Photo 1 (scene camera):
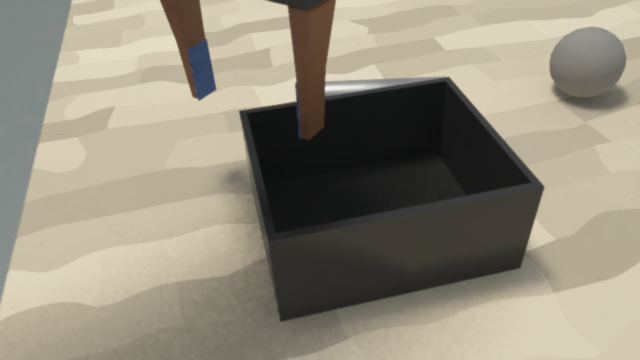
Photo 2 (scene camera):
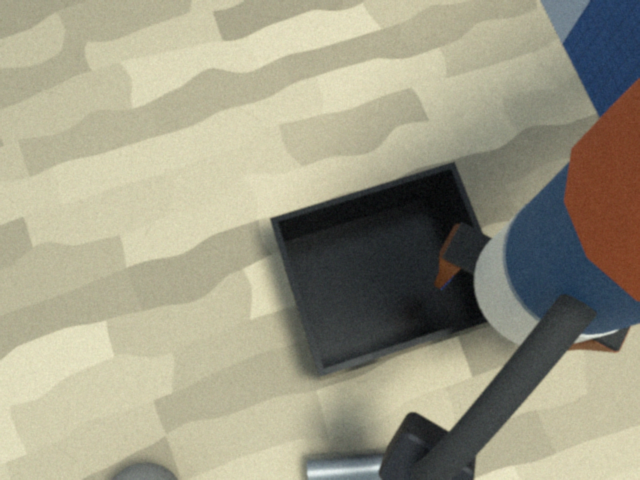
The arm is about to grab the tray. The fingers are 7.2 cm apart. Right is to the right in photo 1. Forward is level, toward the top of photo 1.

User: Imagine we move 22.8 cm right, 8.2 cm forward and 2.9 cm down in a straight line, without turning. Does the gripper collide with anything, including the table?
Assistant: Yes
